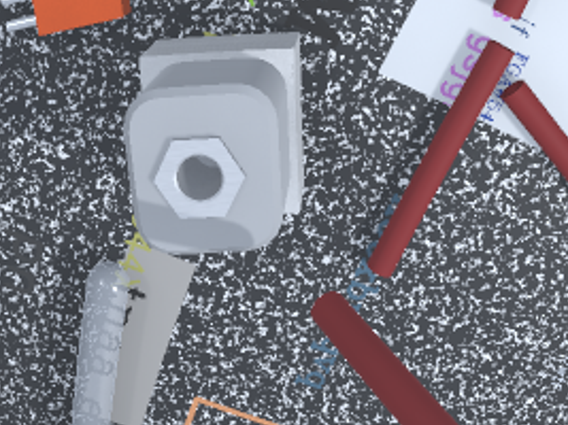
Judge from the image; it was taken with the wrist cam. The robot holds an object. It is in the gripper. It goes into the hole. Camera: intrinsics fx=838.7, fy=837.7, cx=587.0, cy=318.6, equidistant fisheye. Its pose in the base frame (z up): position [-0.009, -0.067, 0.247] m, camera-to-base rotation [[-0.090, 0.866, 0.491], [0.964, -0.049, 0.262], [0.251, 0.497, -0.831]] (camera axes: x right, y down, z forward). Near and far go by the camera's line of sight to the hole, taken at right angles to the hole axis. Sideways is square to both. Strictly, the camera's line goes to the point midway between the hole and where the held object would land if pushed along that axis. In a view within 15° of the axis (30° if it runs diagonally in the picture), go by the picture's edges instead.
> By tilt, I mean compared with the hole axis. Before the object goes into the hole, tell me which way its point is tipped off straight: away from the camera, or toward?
Toward

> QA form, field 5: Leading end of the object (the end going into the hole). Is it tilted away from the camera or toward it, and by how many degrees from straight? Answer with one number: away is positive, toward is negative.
-3°

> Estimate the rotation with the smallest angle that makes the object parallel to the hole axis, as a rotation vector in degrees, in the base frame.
[29, -11, 0]

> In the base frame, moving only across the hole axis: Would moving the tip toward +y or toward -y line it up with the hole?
-y

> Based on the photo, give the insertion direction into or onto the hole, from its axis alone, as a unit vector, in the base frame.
[0.00, 0.00, -1.00]

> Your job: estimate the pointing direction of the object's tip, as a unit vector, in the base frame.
[-0.19, -0.48, -0.86]

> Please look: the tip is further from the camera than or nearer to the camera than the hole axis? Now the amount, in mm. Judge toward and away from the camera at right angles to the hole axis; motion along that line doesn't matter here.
15.4 mm further

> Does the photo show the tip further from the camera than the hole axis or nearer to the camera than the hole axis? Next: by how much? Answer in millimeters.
15.4 mm further

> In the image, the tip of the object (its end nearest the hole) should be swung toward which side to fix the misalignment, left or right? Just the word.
right

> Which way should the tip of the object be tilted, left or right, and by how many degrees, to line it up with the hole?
Right, 31 degrees

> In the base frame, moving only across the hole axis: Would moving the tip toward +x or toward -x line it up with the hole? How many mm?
25.1 mm -x

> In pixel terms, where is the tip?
x=327, y=307

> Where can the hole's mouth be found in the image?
x=198, y=179

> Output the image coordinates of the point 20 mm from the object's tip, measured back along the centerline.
x=371, y=359

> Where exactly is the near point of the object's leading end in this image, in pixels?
x=332, y=291

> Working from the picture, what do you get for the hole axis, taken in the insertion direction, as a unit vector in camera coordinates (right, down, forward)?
[-0.25, -0.50, 0.83]

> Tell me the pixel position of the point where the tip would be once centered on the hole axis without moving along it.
x=183, y=212

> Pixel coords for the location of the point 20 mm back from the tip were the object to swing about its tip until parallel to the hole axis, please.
x=326, y=353

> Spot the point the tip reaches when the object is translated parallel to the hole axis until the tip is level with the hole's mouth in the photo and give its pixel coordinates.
x=329, y=267
